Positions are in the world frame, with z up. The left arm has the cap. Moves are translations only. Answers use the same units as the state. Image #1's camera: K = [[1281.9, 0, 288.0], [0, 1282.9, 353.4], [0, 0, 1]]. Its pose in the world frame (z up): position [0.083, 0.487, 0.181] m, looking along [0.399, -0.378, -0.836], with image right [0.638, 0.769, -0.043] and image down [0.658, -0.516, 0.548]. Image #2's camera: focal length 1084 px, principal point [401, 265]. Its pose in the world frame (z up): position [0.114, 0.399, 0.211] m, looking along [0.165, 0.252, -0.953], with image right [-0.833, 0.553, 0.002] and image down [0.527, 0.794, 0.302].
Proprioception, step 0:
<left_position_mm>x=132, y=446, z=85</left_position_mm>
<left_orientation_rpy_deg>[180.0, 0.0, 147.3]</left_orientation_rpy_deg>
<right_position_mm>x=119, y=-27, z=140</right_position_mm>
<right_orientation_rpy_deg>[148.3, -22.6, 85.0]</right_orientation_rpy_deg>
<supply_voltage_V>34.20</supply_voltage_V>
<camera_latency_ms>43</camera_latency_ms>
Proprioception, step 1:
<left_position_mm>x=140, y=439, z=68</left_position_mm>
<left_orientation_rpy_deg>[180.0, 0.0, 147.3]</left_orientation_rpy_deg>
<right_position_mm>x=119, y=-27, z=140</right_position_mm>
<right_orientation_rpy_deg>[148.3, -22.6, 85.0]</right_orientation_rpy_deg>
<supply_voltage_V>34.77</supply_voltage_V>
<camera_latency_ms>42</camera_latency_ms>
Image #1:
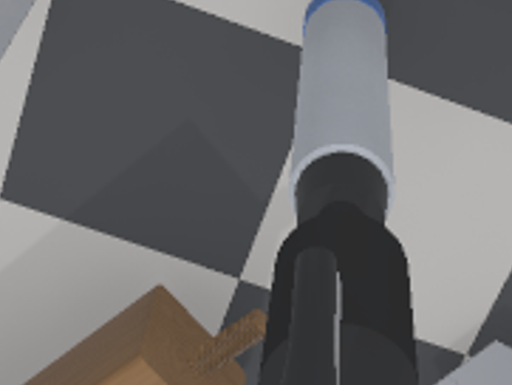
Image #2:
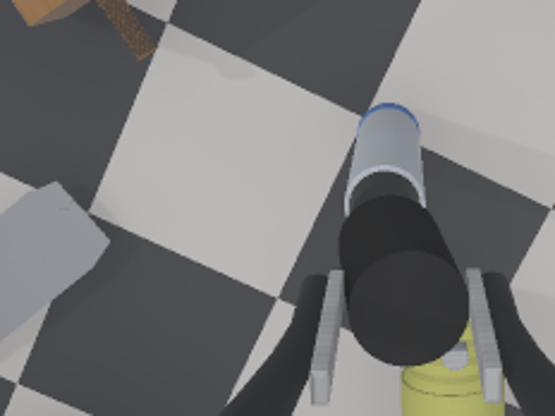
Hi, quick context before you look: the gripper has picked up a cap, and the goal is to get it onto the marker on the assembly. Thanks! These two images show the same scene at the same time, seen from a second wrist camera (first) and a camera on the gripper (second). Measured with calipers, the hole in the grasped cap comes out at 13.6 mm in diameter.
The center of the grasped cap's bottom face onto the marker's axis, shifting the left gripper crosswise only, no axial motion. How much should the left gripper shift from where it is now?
x=1, y=-1, z=0
